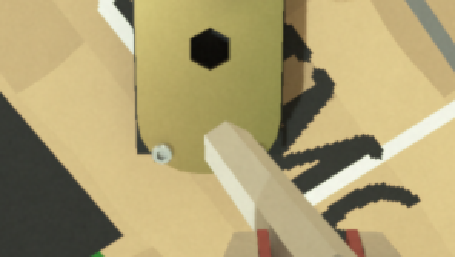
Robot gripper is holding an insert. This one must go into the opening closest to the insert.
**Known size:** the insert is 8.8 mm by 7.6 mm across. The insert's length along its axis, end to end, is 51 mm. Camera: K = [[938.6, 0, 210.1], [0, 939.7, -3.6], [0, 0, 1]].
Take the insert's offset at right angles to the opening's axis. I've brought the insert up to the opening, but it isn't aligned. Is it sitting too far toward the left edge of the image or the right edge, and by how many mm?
The right edge, 2.9 mm

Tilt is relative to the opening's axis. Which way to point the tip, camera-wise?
Toward the camera.

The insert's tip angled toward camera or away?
away

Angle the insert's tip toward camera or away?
toward

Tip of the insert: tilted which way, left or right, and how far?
14° to the left

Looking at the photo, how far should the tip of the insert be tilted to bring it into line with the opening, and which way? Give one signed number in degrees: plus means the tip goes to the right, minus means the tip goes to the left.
14°

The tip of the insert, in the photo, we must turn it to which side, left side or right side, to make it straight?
right
